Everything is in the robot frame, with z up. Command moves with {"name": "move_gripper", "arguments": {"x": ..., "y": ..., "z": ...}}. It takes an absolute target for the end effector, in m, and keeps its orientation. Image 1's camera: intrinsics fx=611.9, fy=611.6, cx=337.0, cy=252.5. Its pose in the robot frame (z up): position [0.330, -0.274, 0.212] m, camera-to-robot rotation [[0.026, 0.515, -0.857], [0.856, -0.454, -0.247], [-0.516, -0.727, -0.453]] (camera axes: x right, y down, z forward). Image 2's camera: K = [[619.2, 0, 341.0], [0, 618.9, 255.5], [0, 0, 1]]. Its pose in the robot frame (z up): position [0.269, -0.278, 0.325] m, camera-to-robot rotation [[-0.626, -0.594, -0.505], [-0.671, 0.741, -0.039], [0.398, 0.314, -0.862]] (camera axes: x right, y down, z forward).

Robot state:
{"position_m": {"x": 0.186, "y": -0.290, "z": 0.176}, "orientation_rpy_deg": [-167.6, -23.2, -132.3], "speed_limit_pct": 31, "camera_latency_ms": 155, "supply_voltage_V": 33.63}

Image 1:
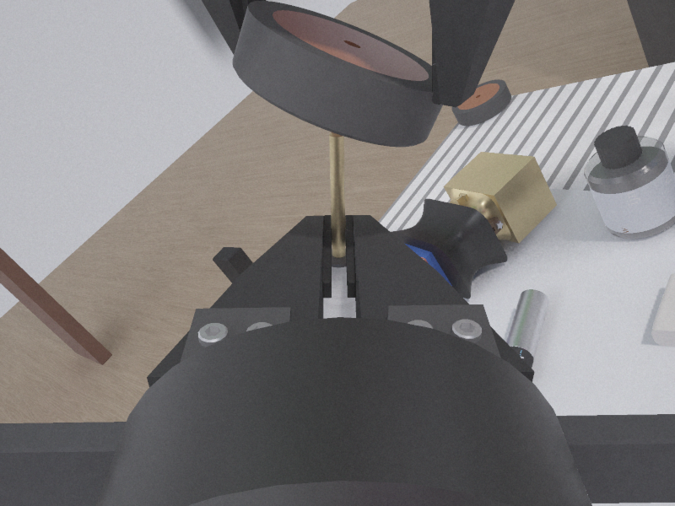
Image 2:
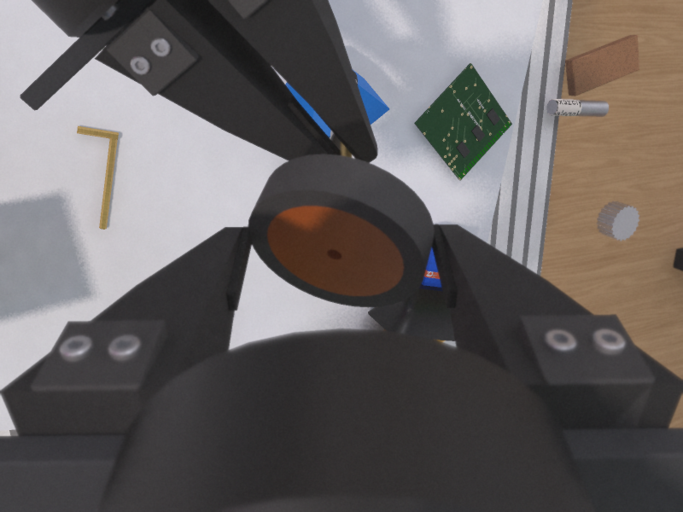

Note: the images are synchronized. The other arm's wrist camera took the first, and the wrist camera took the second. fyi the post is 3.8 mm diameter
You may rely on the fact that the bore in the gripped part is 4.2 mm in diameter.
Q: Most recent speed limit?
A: 31%
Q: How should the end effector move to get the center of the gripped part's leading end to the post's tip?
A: {"name": "move_gripper", "arguments": {"x": 0.185, "y": -0.294, "z": 0.168}}
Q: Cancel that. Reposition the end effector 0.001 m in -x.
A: {"name": "move_gripper", "arguments": {"x": 0.185, "y": -0.290, "z": 0.176}}
